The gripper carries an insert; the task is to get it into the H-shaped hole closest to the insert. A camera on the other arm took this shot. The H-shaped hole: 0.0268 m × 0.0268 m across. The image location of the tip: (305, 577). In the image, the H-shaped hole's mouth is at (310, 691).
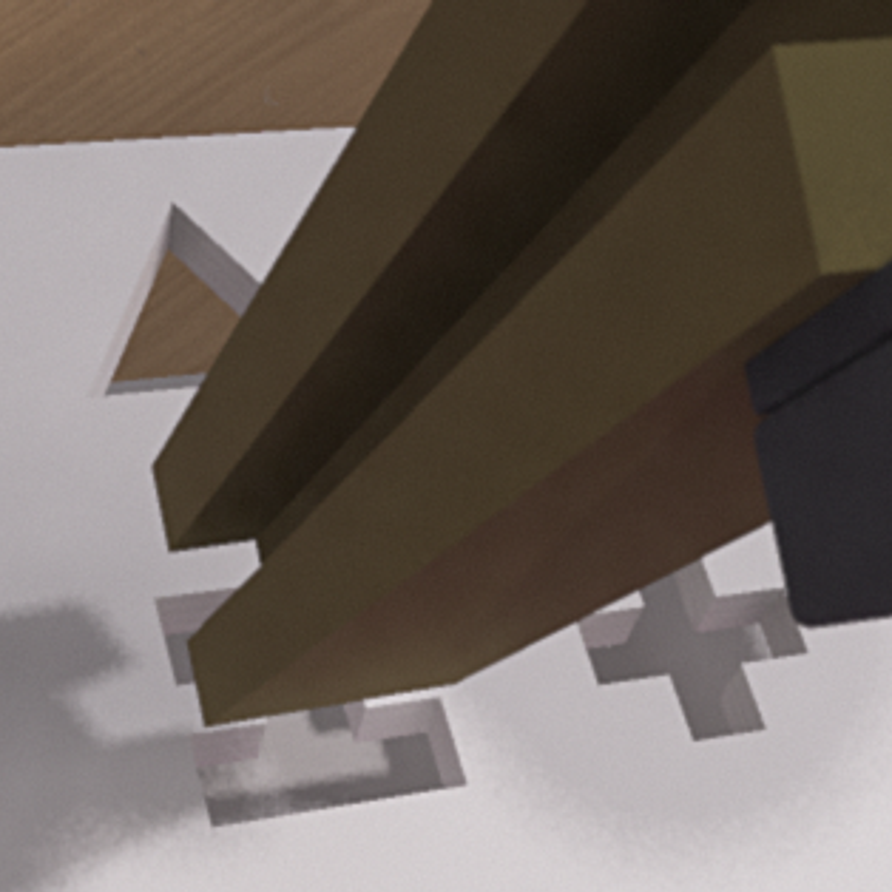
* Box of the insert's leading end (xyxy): [150, 437, 454, 723]
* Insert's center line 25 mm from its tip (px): (377, 513)
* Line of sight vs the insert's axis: 18°
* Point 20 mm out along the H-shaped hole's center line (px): (338, 586)
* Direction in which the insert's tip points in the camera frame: [-0.31, 0.09, 0.95]
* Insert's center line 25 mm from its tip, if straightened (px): (346, 411)
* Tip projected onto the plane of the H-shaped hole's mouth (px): (277, 693)

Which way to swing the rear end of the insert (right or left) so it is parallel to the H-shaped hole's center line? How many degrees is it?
10° left

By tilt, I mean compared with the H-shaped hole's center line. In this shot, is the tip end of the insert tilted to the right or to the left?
It's tilted to the left.

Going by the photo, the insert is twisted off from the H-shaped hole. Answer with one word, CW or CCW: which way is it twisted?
CCW

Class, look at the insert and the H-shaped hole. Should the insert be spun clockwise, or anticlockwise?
clockwise

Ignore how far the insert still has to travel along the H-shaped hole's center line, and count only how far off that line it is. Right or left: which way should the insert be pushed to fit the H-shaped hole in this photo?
It should be pushed to the right.

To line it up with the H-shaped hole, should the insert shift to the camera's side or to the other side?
the other side

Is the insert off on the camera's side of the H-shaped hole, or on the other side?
the camera's side

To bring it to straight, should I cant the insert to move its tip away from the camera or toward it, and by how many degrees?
Tip toward the camera, 19°
